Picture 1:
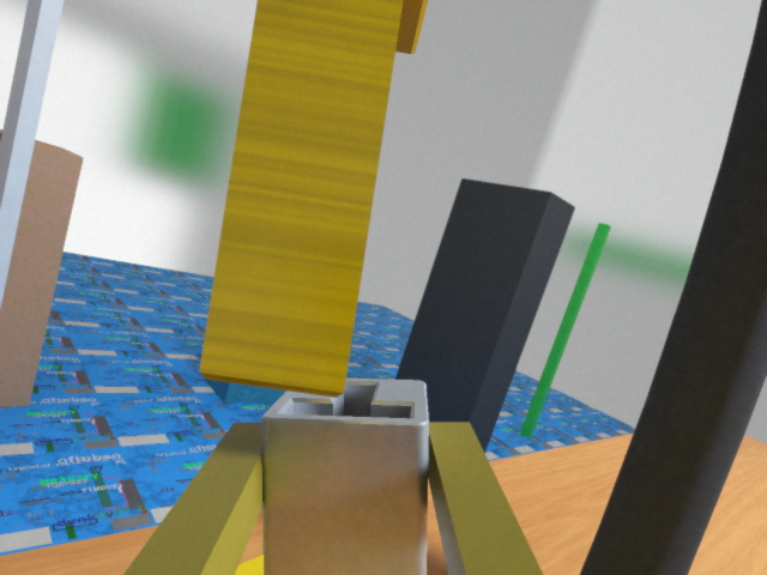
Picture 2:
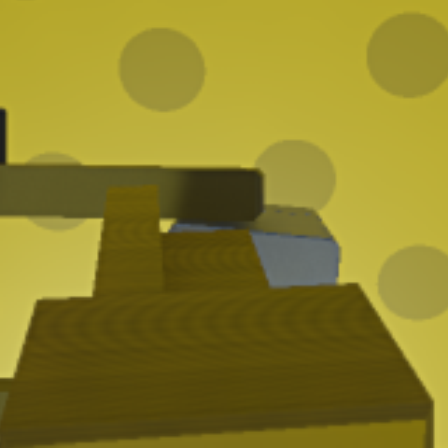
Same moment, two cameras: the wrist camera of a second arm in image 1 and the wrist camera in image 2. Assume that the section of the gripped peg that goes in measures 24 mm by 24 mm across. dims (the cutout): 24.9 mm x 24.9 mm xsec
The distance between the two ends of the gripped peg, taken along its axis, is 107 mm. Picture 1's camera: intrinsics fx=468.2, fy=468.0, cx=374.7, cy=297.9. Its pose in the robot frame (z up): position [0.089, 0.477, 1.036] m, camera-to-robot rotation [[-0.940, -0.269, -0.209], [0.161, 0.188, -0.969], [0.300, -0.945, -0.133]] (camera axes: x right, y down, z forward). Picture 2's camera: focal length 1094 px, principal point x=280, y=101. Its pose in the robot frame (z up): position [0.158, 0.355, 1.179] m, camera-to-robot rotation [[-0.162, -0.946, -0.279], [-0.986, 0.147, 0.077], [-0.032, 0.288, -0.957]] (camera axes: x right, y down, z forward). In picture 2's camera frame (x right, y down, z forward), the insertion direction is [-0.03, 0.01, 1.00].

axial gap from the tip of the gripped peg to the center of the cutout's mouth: 6.9 mm
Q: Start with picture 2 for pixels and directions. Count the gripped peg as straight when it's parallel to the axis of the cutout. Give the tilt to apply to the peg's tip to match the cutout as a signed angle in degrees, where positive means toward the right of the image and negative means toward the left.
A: +5°
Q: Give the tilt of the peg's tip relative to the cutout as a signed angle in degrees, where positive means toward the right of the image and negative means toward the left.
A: -5°
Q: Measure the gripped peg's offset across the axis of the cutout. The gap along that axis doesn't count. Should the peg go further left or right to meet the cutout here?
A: right
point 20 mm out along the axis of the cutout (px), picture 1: x=353, y=304
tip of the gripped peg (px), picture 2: x=179, y=249
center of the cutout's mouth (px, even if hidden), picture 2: x=246, y=318
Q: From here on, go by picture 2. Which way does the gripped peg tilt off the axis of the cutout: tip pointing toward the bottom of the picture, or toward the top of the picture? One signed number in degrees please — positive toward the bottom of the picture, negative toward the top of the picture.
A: -8
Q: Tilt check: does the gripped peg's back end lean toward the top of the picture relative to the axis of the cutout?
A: no
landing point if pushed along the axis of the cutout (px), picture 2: x=182, y=244
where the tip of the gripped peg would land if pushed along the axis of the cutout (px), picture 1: x=282, y=413
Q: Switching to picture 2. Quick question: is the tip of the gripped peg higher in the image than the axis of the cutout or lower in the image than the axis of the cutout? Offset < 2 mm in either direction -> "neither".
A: higher
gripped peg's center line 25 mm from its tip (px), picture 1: x=301, y=248
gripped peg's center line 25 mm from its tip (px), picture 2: x=185, y=294
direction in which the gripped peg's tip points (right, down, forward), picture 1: [-0.15, 0.99, -0.02]
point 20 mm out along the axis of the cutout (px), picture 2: x=246, y=342
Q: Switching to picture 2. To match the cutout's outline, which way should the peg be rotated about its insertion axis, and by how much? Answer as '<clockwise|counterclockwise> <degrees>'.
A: clockwise 7
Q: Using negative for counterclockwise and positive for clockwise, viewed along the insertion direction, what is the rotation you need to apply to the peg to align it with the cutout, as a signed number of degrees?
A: +7°
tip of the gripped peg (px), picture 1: x=281, y=378
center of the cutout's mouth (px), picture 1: x=353, y=396
